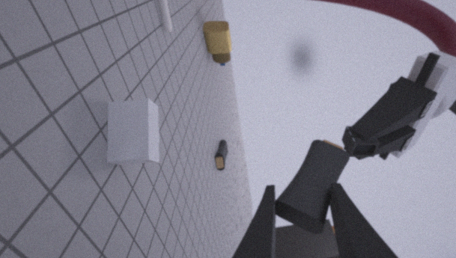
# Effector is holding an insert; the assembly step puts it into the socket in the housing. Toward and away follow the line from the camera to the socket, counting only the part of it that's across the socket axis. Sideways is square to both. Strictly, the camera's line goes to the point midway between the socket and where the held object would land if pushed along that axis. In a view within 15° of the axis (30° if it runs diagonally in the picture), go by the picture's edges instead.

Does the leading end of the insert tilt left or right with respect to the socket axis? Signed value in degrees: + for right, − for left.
24
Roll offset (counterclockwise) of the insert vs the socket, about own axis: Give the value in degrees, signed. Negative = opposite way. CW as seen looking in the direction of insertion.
-4
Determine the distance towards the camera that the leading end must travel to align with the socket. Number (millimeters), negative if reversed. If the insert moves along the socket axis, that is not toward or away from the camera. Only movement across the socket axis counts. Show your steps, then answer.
Leading end at [331, 147], socket at [364, 150]
Gap along the axis ≈ 8.5 mm
Pushed straight in, it lands at [329, 140]
Its miss has a component of 23.5 px towards the camera
Scale that way ≈ 0.88 px/mm
Offset = 23.5 / 0.88 = 26.7 mm
Answer: -26.7
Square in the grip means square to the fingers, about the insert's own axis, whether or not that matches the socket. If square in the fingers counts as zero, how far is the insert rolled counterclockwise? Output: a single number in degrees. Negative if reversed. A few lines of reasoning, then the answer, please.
Across its leading end, its midline runs from [322, 143] to [341, 151]
Square in the fingers, that would run from [321, 145] to [342, 149]
So it's rolled about 13° clockwise
Answer: -13
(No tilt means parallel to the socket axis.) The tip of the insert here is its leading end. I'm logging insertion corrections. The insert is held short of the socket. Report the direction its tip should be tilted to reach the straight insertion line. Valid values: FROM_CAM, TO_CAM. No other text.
TO_CAM
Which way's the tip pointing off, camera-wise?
Away from the camera.
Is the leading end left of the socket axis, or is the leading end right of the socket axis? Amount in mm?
21.9 mm left
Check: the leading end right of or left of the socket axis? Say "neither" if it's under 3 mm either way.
left
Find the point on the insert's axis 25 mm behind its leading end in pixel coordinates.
[321, 167]
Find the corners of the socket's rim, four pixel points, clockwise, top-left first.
[356, 144], [377, 145], [372, 155], [352, 155]
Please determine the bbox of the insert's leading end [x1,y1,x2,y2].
[320, 139, 343, 155]
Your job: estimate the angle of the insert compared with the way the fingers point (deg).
25
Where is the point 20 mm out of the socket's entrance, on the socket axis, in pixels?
[373, 167]
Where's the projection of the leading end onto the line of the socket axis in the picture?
[368, 157]
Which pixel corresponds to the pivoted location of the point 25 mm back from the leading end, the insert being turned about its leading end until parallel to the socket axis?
[341, 172]
